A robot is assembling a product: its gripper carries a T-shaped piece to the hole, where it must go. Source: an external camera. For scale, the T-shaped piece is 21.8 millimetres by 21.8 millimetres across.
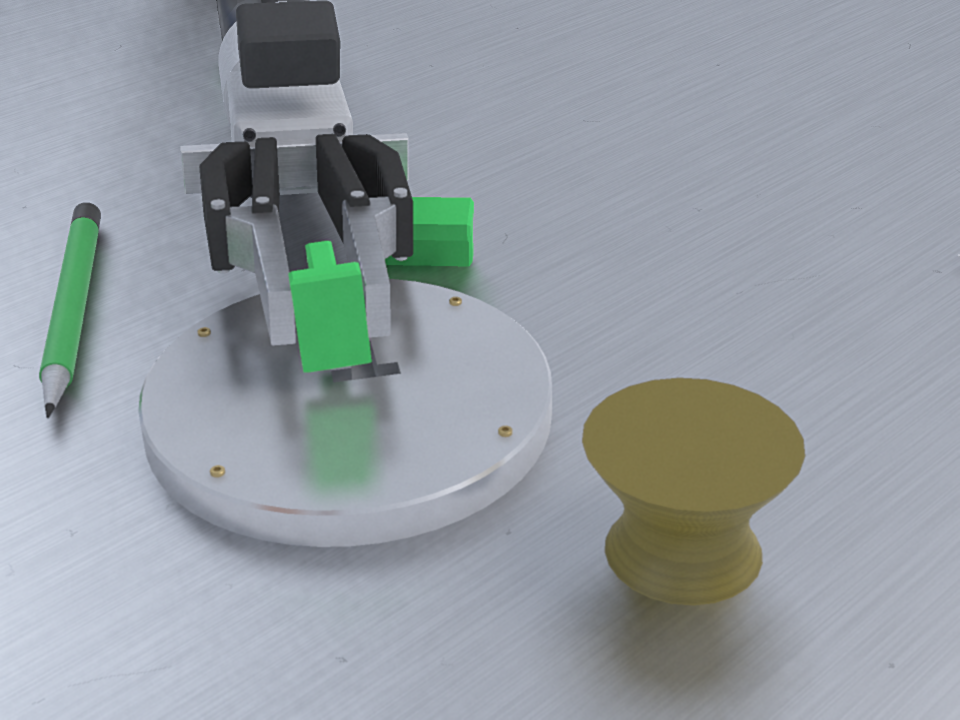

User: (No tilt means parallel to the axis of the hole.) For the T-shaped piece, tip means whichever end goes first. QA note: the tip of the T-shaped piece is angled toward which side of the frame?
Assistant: Right

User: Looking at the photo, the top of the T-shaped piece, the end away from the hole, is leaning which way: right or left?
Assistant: left

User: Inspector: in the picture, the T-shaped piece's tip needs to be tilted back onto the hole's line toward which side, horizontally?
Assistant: Left

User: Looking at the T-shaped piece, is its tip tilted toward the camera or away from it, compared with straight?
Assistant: away

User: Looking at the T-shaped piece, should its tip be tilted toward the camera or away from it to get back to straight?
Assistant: toward

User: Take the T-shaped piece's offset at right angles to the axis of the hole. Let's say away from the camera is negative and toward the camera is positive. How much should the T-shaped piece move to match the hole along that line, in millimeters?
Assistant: -4.6 mm

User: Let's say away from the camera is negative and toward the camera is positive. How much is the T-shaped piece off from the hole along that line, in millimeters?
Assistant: +4.6 mm

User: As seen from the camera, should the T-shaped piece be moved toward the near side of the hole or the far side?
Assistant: far

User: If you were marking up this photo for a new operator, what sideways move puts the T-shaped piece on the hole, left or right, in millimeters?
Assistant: Right, 9.0 mm

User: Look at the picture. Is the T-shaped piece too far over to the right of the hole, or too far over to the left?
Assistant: left
